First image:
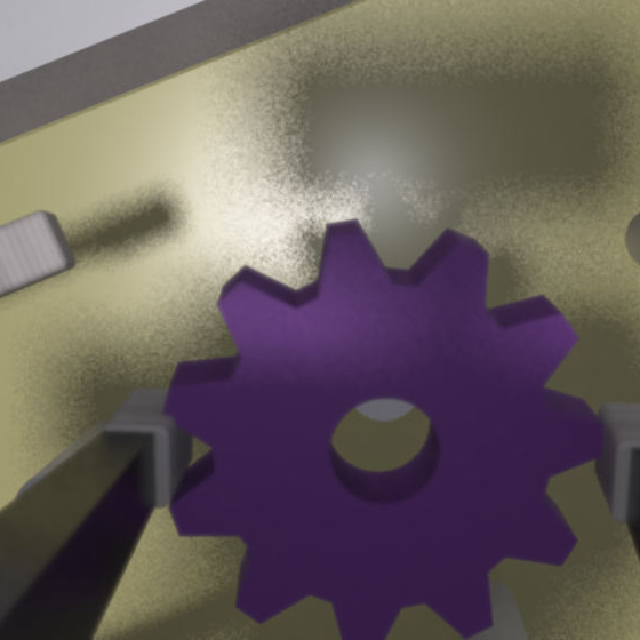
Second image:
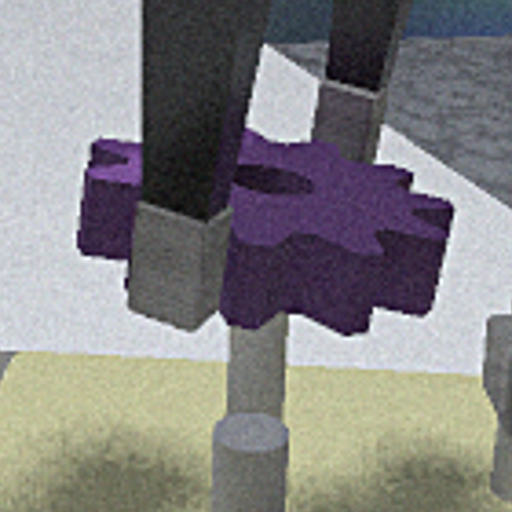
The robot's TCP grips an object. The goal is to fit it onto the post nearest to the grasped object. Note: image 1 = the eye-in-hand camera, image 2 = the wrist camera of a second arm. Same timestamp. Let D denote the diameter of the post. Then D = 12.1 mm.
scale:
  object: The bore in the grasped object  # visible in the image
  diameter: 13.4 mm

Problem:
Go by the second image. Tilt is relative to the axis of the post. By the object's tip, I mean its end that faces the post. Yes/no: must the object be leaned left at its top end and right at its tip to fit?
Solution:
yes

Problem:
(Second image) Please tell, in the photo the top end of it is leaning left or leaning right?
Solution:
right

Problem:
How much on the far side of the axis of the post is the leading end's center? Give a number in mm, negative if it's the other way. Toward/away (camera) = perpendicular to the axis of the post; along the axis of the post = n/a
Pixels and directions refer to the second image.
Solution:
-1.0

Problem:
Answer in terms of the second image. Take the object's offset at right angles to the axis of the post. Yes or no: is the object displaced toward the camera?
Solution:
Yes

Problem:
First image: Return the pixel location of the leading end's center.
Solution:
(378, 423)

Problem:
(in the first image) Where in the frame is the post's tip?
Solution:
(384, 382)

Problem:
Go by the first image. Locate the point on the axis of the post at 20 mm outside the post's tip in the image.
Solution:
(385, 406)

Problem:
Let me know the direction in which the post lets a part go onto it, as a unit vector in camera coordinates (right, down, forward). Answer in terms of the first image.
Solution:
[-0.01, -0.11, 0.99]

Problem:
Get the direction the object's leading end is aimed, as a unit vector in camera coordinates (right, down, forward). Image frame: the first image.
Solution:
[-0.07, -0.21, 0.98]

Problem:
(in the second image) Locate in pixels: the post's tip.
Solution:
(251, 431)

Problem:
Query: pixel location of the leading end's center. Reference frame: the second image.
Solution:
(257, 253)

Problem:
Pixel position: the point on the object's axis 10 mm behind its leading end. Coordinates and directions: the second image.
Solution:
(269, 189)

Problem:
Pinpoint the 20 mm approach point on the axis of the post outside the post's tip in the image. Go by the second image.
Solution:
(256, 316)

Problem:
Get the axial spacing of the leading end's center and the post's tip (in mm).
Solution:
30.7 mm

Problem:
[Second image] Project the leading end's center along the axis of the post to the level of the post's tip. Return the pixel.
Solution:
(249, 434)

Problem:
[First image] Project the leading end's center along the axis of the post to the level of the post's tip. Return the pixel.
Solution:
(377, 383)

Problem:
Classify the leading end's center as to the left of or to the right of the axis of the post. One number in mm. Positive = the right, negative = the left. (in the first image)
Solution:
-1.0
